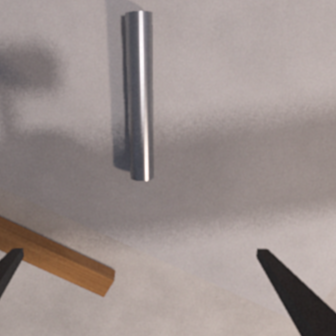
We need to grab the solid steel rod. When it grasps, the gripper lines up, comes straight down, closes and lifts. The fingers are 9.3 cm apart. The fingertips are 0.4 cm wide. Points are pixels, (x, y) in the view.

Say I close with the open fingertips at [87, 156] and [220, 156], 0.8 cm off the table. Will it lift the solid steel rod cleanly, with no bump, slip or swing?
Yes
